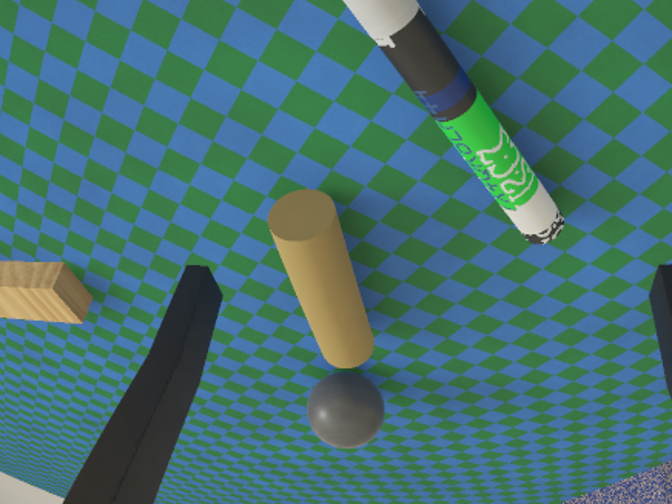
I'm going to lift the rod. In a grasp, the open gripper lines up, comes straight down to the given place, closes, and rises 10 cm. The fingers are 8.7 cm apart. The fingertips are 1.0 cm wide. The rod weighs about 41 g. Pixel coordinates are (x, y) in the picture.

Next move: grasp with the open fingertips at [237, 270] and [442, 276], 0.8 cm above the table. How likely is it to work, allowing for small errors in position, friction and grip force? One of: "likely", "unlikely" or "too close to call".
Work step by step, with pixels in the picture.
Way in: clear.
The fingers overlap it by 1.8 cm from their tips.
Width at the pads: 2.4 cm
Once gripped, the pads press on it head-on.
Weight: about 41 g
Center of mass: [327, 288], 0.3 cm horizontally from the middle of where it's gripped
The pads can hold that.
Answer: likely
